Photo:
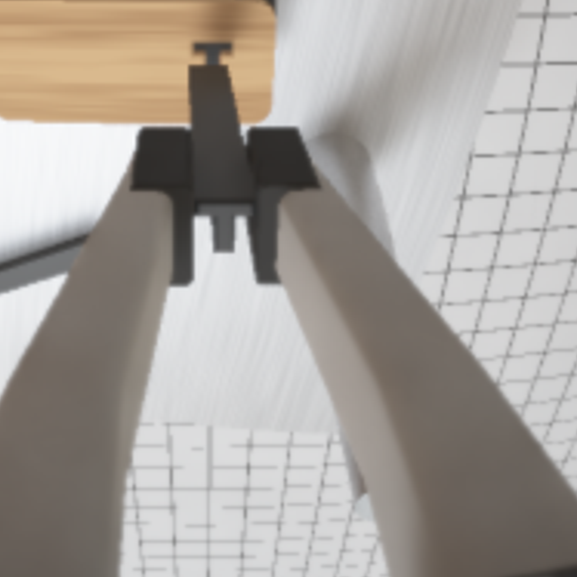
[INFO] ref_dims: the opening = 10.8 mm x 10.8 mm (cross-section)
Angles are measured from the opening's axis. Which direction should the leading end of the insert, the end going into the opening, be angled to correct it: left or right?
right

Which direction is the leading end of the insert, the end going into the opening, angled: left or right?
left

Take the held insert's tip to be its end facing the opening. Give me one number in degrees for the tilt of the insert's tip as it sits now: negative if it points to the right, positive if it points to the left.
+2°

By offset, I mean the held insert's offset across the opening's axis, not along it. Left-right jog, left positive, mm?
-1.4 mm

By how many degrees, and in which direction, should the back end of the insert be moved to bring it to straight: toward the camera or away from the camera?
13°, away from the camera

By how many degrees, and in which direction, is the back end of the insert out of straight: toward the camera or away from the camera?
13°, toward the camera
